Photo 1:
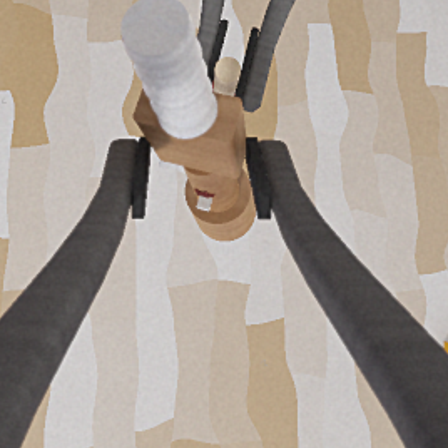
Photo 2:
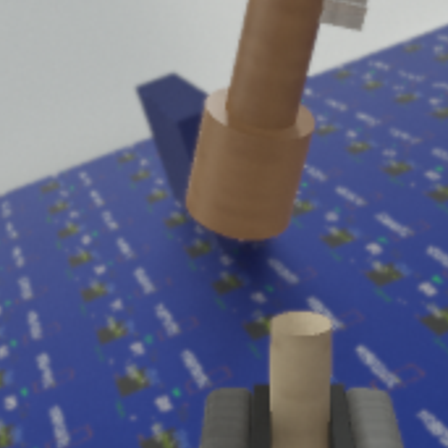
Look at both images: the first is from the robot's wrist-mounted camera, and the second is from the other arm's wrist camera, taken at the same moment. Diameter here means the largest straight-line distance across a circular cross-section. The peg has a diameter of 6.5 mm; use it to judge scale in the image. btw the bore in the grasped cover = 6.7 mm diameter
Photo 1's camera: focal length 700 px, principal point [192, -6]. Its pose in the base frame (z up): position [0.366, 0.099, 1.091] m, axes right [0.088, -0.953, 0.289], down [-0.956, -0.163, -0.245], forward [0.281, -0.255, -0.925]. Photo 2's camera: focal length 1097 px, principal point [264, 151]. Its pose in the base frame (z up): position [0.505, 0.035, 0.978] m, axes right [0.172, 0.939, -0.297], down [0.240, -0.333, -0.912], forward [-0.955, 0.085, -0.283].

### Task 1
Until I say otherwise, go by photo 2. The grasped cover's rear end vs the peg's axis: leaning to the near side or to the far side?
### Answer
Near side

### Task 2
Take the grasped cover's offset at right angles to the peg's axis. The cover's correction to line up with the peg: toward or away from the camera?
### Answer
Toward

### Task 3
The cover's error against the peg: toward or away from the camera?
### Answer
Away

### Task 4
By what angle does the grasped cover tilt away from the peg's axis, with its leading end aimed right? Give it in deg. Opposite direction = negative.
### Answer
-12
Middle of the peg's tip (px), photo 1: [228, 69]
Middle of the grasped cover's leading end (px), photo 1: [225, 210]
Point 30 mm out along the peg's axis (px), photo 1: [232, 43]
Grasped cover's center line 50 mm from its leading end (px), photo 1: [194, 127]
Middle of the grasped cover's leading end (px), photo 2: [237, 211]
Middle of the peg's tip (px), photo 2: [301, 323]
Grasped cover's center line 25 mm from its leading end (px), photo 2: [277, 42]
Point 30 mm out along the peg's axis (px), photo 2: [305, 42]
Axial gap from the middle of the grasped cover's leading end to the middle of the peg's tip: 2.3 mm
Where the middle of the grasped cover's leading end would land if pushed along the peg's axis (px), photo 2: [237, 227]
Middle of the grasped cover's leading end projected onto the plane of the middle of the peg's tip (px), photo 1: [225, 210]

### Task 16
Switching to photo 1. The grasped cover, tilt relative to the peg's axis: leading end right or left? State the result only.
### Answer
Right
